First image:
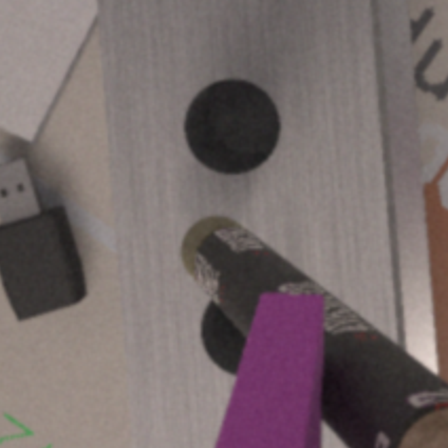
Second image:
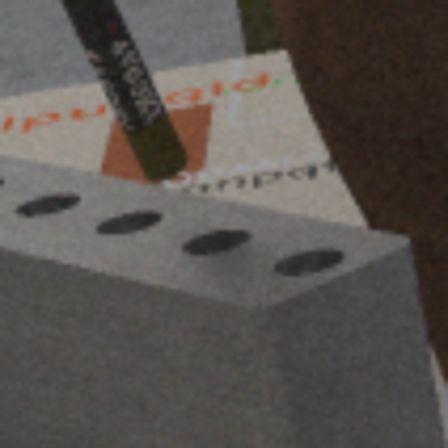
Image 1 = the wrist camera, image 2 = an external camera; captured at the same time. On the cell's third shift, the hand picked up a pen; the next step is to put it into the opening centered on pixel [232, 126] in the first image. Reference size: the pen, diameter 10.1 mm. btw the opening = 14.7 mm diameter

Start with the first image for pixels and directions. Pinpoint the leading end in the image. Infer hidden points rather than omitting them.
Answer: [214, 249]
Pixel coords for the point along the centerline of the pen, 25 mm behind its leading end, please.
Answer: [244, 276]
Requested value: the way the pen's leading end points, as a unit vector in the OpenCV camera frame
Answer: [-0.28, 0.01, 0.96]
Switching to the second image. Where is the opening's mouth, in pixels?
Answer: [216, 242]
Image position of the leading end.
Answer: [168, 171]
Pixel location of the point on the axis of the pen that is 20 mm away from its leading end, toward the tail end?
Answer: [132, 94]
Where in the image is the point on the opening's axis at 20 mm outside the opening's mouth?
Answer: [200, 153]
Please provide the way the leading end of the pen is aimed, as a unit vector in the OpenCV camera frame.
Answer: [0.32, 0.88, 0.36]
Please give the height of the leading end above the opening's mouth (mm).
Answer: 12.9
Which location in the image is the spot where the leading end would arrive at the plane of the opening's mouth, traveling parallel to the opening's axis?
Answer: [179, 227]
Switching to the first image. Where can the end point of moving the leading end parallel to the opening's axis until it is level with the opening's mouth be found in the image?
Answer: [224, 235]
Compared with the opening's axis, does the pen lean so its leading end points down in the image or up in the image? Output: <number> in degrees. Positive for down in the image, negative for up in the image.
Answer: 0
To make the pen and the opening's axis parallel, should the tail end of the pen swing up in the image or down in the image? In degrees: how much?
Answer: 0°
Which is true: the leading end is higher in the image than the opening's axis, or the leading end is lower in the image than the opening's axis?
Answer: Lower
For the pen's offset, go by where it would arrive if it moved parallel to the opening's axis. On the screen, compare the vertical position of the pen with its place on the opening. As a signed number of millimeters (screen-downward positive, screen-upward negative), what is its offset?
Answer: +16.7 mm
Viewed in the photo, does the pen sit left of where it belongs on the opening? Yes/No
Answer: Yes
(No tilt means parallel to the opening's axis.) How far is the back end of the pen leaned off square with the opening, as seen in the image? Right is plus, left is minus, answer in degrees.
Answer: 15°
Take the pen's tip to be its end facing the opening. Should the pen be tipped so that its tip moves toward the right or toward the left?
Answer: Its tip should move toward the right.
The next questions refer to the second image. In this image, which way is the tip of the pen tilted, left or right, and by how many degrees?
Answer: Right, 13 degrees
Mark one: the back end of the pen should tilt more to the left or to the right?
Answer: right
